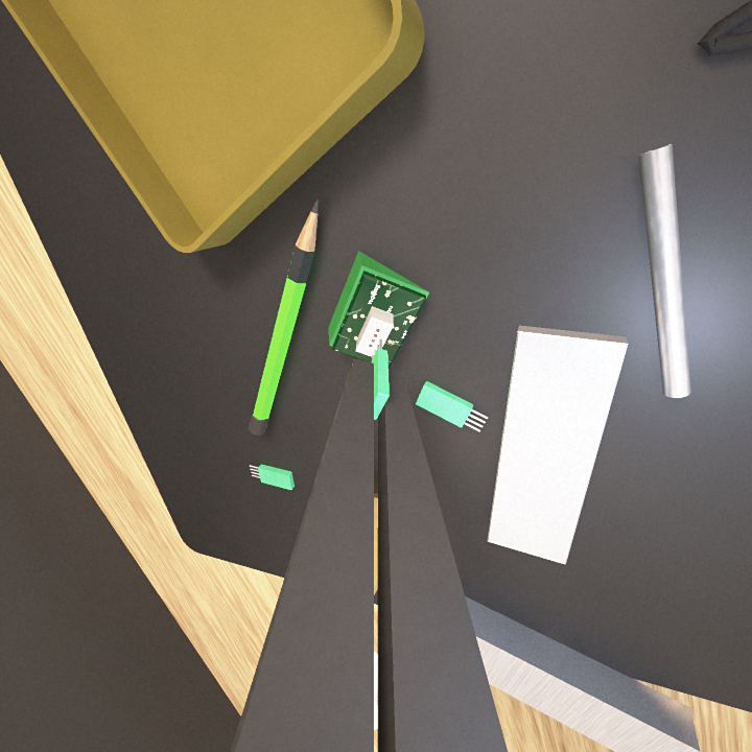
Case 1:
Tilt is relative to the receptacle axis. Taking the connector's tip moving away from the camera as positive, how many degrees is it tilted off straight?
-3°

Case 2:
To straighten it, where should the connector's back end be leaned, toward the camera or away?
It should be leaned toward the camera.

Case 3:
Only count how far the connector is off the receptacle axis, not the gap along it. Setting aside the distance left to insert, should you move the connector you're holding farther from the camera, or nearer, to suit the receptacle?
Farther

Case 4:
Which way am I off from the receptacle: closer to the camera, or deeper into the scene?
Closer to the camera.

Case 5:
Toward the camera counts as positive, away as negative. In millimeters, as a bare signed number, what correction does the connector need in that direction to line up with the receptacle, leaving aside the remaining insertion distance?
-2.9

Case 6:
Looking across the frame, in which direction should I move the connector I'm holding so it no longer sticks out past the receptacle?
To the left.

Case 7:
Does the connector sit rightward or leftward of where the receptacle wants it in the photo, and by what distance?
Rightward, 1.1 mm
